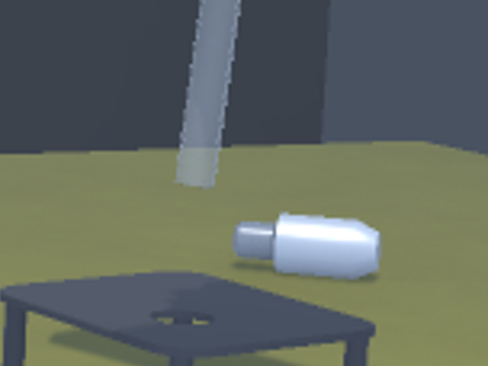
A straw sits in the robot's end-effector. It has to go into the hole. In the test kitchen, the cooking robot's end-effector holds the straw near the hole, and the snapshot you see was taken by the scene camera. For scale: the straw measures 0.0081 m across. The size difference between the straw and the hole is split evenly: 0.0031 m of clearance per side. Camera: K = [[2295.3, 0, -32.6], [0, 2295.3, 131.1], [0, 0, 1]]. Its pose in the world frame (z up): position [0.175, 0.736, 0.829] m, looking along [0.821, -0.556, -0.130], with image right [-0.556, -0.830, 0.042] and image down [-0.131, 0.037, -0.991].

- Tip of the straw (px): (194, 183)
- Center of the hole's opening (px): (182, 317)
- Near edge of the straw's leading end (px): (194, 186)
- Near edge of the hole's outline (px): (182, 324)
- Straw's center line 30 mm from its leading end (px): (214, 42)
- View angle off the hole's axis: 78°
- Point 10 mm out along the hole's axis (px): (185, 271)
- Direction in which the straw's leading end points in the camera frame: [-0.13, 0.98, 0.14]
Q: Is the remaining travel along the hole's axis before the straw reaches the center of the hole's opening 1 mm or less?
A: No
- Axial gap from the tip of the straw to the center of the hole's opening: 29.1 mm
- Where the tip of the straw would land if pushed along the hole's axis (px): (187, 318)
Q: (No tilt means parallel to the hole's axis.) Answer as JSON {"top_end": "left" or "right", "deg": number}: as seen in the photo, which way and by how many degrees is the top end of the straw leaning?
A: {"top_end": "right", "deg": 5}
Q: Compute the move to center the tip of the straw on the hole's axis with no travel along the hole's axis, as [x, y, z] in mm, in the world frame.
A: [1.4, 0.1, 0.0]
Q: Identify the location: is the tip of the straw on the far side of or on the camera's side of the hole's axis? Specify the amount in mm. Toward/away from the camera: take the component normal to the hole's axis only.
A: Can't tell exactly from this view: somewhere between 12.0 mm to the camera's side and 3.0 mm to the far side. A closer look or another angle would help.
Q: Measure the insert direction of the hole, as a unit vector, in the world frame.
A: [0.00, 0.00, -1.00]
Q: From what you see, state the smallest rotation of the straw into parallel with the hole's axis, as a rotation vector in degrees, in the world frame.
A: [-4, 3, 0]
